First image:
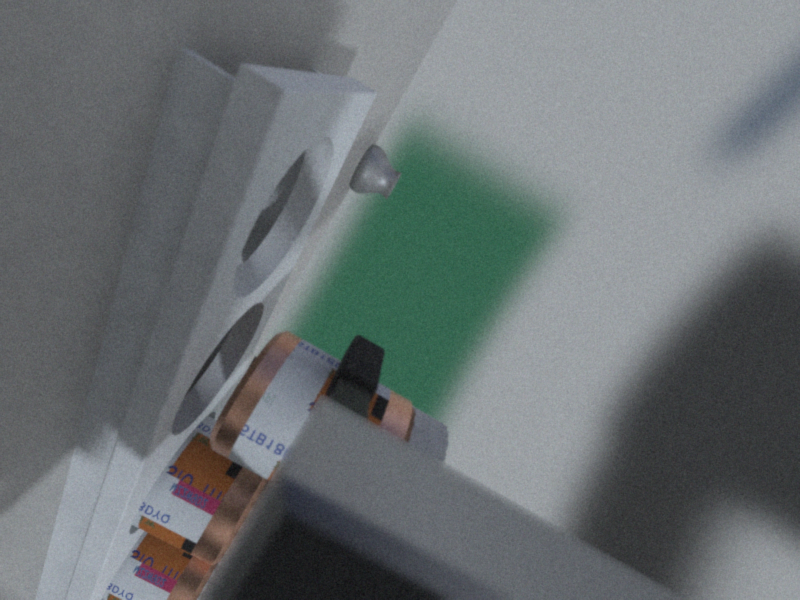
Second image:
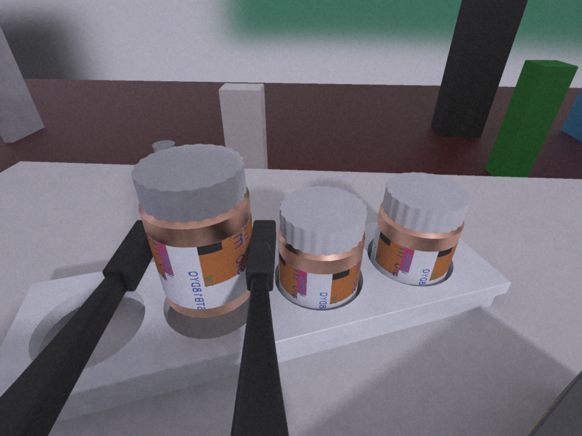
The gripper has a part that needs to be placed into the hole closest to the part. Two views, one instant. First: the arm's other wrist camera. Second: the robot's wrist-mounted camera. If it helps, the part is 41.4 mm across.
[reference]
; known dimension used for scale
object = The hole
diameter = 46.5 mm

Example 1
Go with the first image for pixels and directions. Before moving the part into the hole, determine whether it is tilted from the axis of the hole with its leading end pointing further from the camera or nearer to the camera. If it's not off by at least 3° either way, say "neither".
neither
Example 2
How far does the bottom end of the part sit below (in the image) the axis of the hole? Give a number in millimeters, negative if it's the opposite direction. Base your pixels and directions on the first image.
1
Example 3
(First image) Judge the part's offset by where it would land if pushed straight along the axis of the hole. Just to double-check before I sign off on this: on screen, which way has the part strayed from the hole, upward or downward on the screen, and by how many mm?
Downward, 1 mm
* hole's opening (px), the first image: (222, 366)
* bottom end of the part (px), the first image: (247, 384)
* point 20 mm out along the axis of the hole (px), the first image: (278, 397)
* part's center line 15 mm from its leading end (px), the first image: (289, 408)
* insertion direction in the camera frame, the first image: [-0.86, -0.51, -0.08]
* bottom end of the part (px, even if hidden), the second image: (212, 284)
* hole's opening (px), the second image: (213, 297)
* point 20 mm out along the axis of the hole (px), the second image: (207, 267)
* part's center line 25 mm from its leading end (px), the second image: (204, 243)
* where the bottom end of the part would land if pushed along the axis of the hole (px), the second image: (215, 298)
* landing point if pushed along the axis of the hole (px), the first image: (219, 369)
